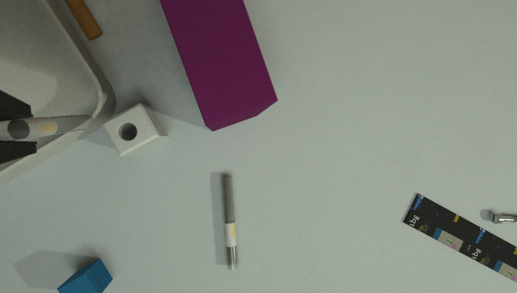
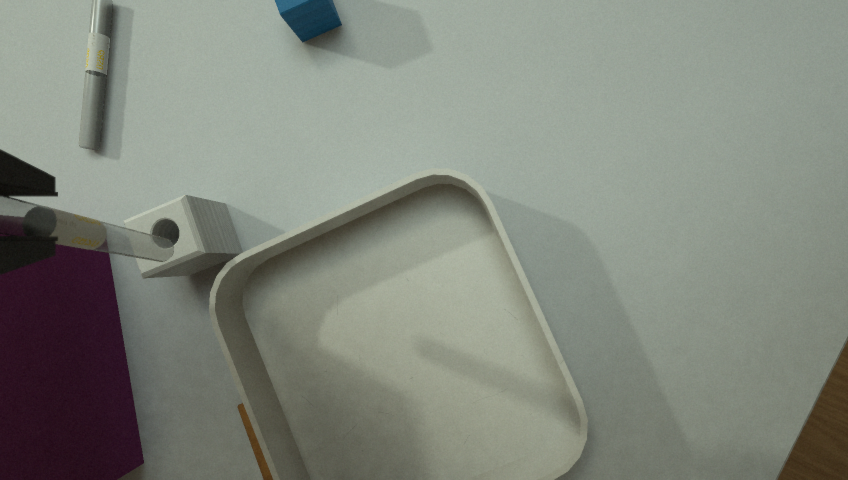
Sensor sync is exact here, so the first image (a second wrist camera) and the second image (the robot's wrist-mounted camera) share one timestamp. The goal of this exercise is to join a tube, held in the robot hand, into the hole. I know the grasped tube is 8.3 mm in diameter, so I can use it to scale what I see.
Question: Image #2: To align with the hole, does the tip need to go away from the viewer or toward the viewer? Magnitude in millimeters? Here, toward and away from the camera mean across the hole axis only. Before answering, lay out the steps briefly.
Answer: Image #2: tip at [163, 250], hole at [164, 233]
Image #1: tip at [88, 121], hole at [127, 131]
Let g be the gap along the axis, d the offset away from image #2's camera, and s the offset downward in image #2
s ≈ 6.1 mm
In image #2 it looks -0.1 mm out along the axis: 0.57 g + 0.82 d - 0.02 s = -0.1
In image #1 it looks 20.7 mm out along the axis: 0.29 g - 0.94 d + 0.17 s = 20.7
Solving: g = 20.9 mm, d = -14.5 mm
Answer: away, 14.5 mm
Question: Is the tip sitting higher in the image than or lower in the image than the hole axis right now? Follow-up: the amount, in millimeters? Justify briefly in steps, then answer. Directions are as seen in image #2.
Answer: Tip at [163, 250], hole at [164, 233]
Gap along the axis ≈ 21.1 mm
Pushed straight in, it lands at [198, 251]
Its miss has a component of 15.6 px toward the bottom of the picture
Scale that way ≈ 2.56 px/mm
Offset = 15.6 / 2.56 = 6.1 mm
Answer: lower, 6.1 mm
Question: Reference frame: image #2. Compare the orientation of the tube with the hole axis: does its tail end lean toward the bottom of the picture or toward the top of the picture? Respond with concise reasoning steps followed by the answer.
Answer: Tip at [163, 250]
50 mm back along its center line: [49, 225]
If it were straight, that would be at [32, 246]
The difference has a component of 22.7 px toward the top of the picture
At about 4.1 px/mm, that's 22.7 / 4.1 = 5.5 mm
Its tail end leans asin(5.5 / 50) = 6° that way, so its tip points toward the bottom of the picture
Answer: up
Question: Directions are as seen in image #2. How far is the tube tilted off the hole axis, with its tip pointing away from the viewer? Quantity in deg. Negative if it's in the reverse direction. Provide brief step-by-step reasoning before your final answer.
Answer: Tip at [163, 250]
50 mm back along its center line: [49, 225]
If it were straight, that would be at [32, 246]
The difference has a component of 13.5 px toward the viewer
At about 3.7 px/mm, that's 13.5 / 3.7 = 3.6 mm
Its tail end leans asin(3.6 / 50) = 4° that way, so its tip points away from the viewer
Answer: 4
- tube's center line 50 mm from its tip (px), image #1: [24, 128]
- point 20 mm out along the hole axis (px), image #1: [116, 130]
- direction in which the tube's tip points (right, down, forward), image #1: [-0.05, -0.14, 0.99]
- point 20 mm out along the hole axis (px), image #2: [128, 230]
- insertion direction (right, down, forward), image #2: [0.11, 0.04, 0.99]
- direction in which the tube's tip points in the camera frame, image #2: [0.03, 0.14, 0.99]
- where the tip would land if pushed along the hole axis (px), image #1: [103, 123]
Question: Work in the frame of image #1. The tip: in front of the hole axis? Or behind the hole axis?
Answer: behind
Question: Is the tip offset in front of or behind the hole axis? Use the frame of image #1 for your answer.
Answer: behind
